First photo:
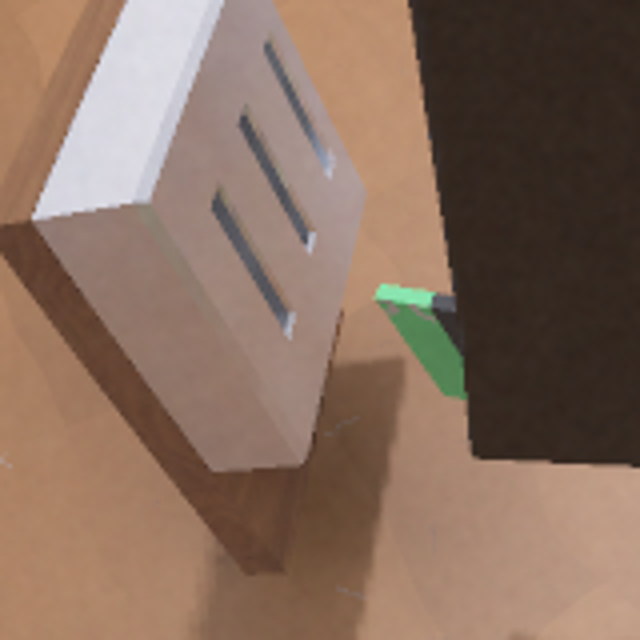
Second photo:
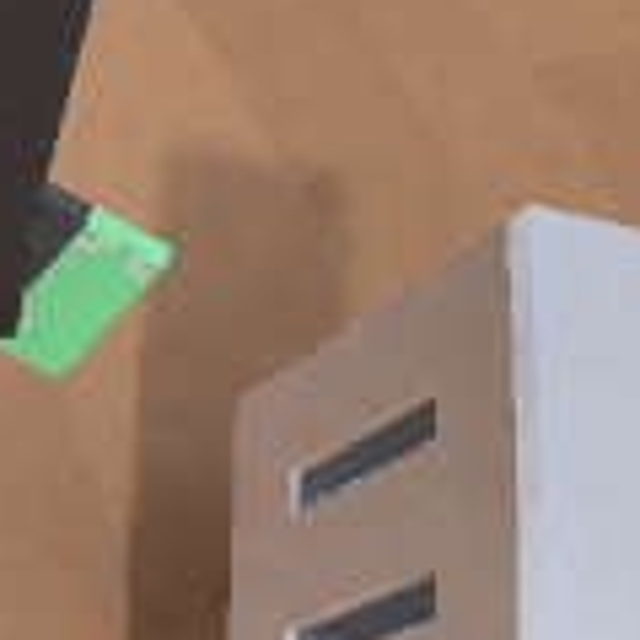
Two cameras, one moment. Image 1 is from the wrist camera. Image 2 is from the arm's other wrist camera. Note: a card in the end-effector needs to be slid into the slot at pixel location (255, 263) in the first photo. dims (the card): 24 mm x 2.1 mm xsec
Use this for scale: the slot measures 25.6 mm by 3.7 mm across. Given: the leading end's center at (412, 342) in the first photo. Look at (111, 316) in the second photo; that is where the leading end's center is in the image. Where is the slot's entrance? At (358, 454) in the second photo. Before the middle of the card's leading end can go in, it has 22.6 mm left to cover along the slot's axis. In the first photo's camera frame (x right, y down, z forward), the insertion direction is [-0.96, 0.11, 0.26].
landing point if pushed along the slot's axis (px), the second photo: (324, 357)
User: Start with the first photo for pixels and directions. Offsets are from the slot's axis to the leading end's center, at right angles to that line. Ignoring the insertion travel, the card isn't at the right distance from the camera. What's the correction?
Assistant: Move it farther from the camera.
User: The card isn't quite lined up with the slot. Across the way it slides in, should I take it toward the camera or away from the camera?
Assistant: away
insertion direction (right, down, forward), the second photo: [0.95, 0.21, 0.22]
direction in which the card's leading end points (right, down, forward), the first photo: [-0.88, -0.15, 0.45]
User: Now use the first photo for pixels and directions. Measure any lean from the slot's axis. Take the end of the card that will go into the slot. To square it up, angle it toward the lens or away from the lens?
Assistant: Toward the lens
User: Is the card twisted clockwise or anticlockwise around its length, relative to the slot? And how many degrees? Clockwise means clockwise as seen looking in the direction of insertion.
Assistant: anticlockwise, 7.2°
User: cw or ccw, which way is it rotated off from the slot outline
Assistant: ccw
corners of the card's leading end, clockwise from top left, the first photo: (379, 283), (448, 382), (442, 395), (373, 297)
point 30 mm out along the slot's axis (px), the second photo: (57, 401)
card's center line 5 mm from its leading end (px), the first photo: (445, 348)
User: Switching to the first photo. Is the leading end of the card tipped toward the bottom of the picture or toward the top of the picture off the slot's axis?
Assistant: up
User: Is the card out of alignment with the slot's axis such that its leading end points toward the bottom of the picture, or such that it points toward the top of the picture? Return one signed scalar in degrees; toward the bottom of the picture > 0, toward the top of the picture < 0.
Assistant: -13.8
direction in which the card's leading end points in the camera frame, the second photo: [0.88, 0.48, 0.05]
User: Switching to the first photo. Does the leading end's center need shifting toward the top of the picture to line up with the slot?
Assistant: yes
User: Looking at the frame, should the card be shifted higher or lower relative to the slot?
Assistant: Higher
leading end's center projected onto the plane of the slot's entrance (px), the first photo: (256, 359)
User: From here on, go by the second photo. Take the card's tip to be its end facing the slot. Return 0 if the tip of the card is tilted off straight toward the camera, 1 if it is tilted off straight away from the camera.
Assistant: 0
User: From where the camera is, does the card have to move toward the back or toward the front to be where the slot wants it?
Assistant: front
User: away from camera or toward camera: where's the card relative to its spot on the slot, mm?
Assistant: away from camera, 10.5 mm
